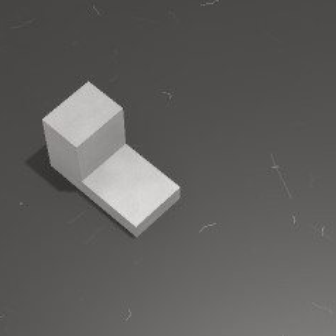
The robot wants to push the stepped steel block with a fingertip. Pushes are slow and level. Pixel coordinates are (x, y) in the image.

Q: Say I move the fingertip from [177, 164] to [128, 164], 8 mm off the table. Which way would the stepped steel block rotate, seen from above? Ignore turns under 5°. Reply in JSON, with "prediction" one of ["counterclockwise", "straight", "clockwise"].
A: {"prediction": "clockwise"}
